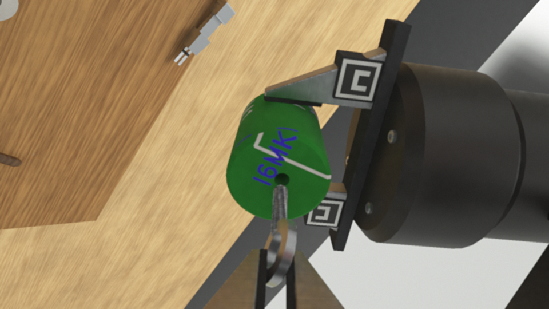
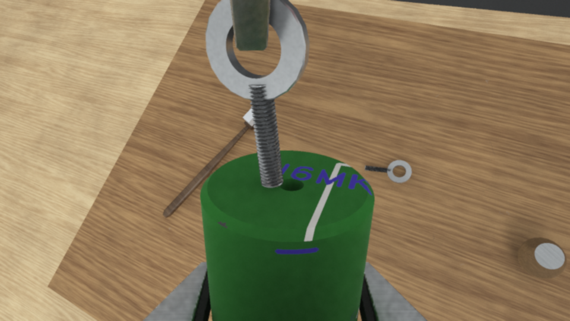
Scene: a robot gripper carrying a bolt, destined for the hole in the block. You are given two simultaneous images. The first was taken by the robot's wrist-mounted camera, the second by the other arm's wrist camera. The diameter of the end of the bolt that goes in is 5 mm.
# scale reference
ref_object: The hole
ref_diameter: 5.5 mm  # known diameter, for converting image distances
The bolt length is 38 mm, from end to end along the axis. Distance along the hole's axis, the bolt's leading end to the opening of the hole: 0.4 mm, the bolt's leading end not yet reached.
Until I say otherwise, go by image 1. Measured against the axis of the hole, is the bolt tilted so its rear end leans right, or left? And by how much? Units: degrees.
left, 1°
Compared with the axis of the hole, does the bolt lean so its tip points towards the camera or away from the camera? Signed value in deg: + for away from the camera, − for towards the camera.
-6
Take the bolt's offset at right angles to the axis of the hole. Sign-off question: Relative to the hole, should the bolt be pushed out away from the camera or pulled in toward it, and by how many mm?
In toward the camera, 4.1 mm
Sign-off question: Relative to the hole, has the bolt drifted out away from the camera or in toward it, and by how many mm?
Out away from the camera, 4.1 mm
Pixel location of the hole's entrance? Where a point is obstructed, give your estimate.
[282, 179]
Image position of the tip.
[280, 189]
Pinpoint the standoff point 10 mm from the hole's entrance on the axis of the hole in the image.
[281, 195]
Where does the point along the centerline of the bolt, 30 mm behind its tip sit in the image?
[277, 255]
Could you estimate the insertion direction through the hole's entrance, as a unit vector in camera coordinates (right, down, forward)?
[0.02, -0.46, 0.89]
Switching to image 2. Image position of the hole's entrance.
[291, 184]
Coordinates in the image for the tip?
[272, 182]
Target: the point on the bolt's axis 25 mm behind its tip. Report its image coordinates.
[258, 66]
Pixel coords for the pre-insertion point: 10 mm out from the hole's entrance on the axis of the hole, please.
[292, 142]
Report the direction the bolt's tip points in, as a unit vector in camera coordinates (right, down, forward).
[0.09, 0.90, 0.42]
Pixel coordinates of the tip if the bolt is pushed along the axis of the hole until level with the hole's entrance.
[272, 184]
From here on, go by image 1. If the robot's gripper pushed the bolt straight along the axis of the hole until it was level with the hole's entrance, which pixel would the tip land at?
[280, 189]
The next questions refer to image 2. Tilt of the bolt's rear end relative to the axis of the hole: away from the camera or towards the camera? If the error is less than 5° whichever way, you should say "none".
none
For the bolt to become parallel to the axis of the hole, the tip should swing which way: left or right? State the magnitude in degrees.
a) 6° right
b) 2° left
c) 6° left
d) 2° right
c
